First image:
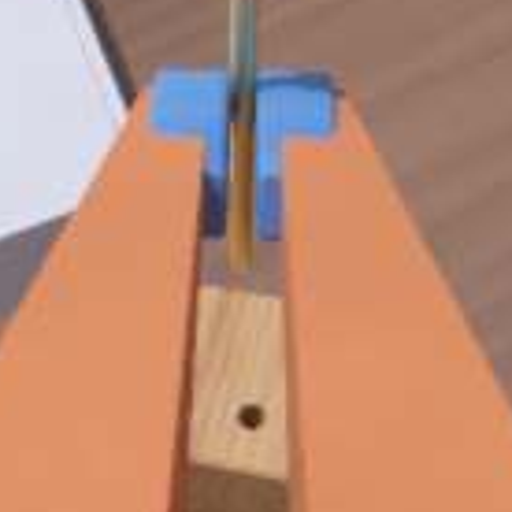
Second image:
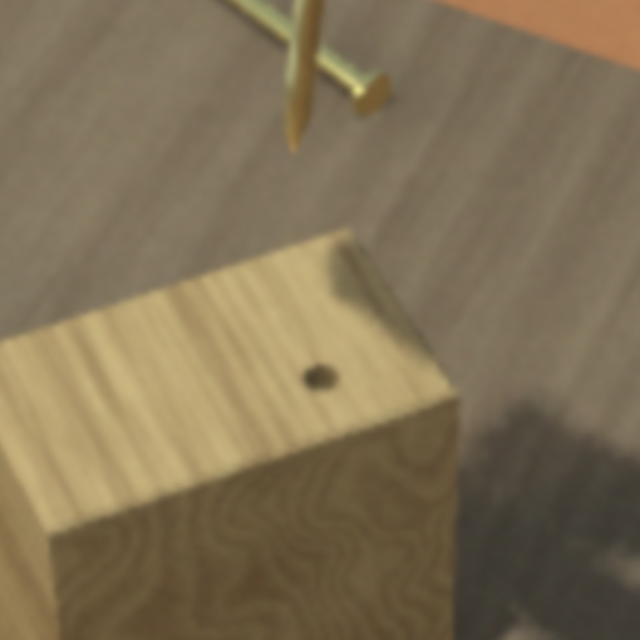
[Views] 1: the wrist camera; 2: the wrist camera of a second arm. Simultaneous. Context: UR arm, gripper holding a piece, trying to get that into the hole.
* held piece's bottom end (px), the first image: (241, 273)
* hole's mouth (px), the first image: (251, 416)
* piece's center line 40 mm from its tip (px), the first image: (244, 45)
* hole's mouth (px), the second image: (320, 378)
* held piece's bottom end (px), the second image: (293, 150)
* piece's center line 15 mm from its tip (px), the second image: (308, 15)
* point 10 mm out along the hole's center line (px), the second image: (319, 306)
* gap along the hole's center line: 24.7 mm
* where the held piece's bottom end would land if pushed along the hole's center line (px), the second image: (297, 335)
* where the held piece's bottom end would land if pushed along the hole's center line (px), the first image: (266, 374)
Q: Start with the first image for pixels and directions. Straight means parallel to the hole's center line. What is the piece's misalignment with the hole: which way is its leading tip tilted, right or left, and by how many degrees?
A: Left, 8.4 degrees
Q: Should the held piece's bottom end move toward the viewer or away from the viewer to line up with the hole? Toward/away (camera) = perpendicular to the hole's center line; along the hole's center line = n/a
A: toward
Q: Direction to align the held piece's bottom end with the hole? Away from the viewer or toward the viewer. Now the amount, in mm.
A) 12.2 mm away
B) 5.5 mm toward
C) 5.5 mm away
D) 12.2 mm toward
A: B
